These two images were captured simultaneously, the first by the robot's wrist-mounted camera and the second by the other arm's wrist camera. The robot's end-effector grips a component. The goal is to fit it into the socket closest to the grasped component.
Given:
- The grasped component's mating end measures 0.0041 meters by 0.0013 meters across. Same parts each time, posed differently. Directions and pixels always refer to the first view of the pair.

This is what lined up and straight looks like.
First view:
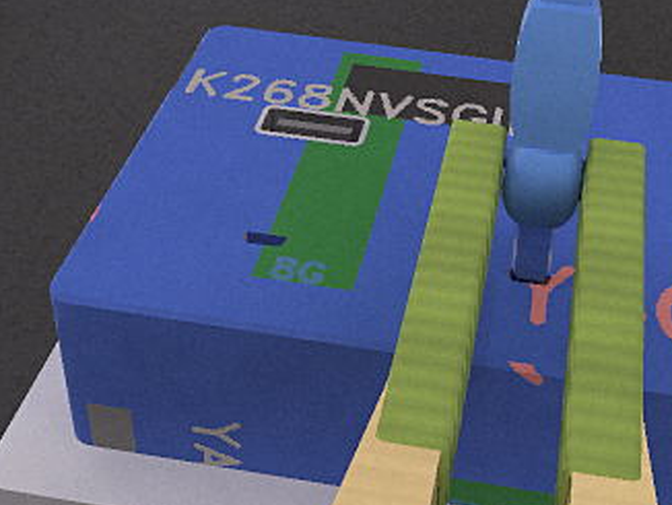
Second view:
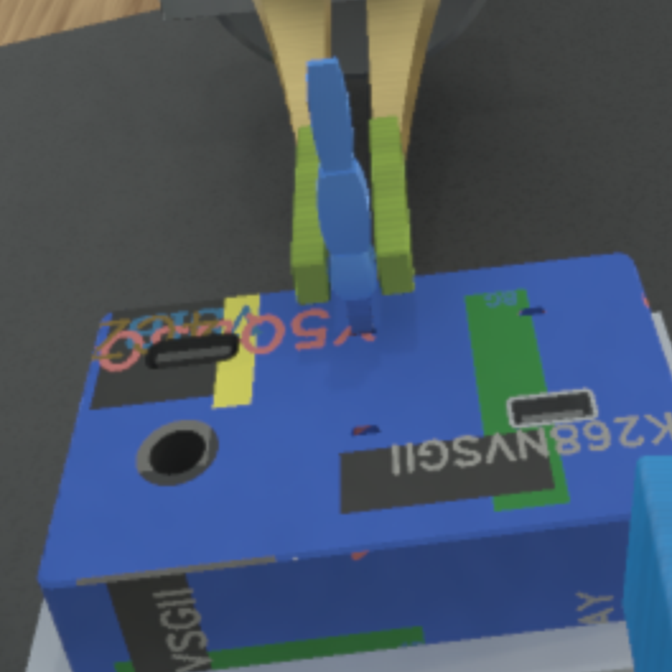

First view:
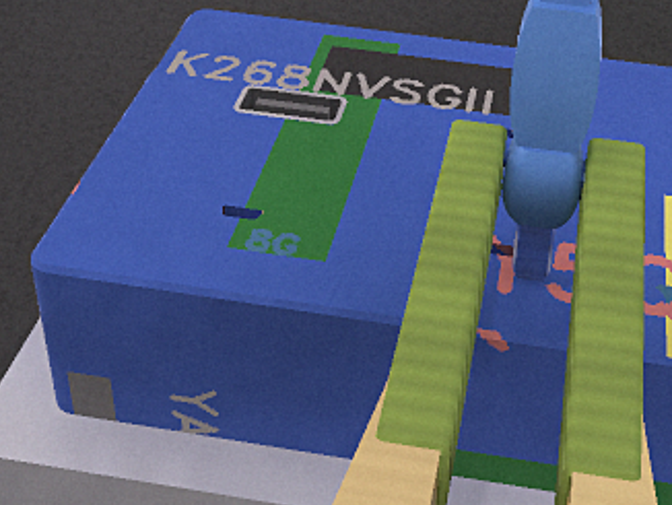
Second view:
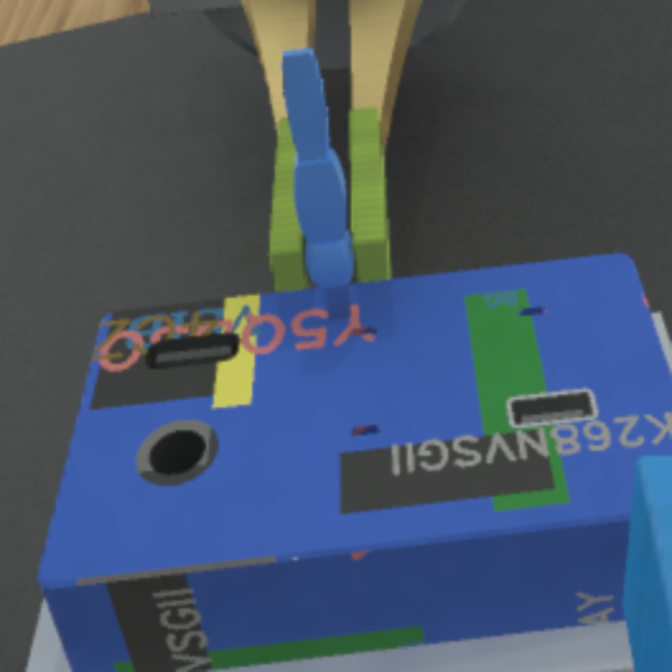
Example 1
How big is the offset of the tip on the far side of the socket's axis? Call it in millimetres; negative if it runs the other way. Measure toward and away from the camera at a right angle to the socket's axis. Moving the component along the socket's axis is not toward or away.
-4
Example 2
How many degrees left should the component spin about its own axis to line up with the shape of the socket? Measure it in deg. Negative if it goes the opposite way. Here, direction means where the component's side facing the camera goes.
0.0
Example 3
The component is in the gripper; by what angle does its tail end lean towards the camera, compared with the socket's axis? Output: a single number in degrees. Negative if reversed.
0.0
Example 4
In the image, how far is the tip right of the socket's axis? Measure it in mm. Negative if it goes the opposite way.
4

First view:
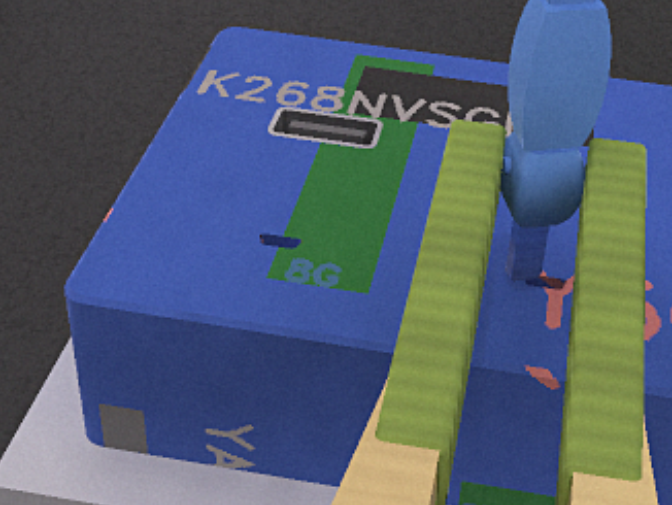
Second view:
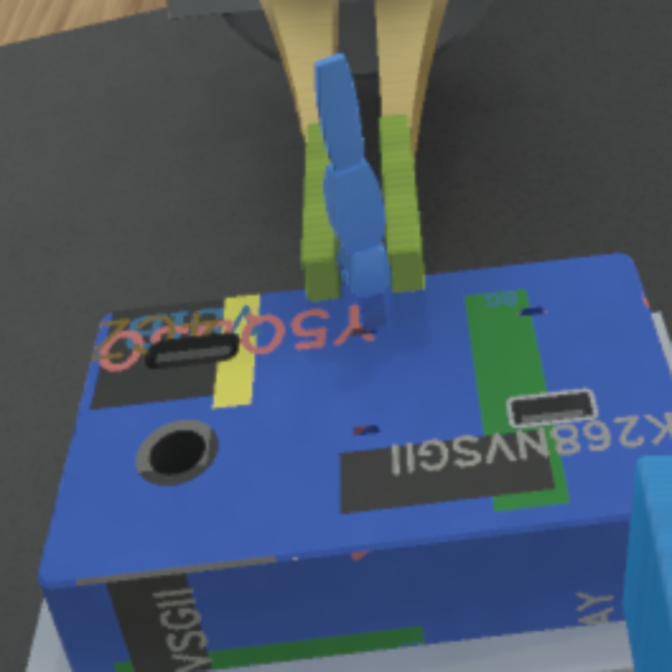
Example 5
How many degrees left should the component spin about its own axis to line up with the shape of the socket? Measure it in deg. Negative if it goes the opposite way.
22.7
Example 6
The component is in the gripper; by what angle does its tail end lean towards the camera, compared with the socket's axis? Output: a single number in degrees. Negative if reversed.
-0.4
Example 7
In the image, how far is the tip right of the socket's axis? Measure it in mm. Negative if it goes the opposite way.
-2

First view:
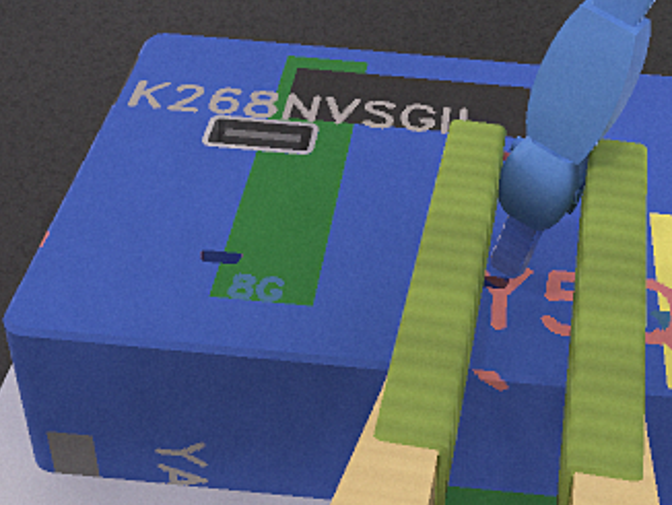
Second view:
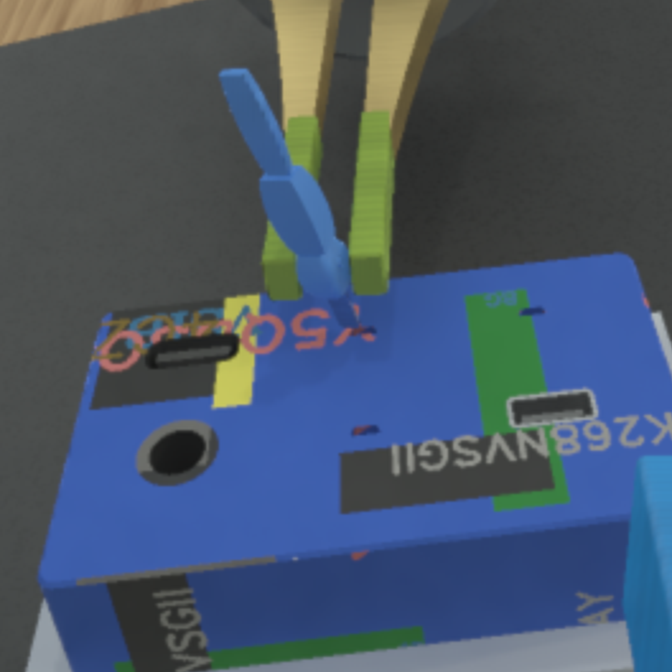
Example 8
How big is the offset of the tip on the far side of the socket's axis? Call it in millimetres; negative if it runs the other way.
0
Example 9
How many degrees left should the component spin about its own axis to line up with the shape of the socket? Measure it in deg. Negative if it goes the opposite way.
-26.1
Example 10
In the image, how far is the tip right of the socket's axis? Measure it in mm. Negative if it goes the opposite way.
2
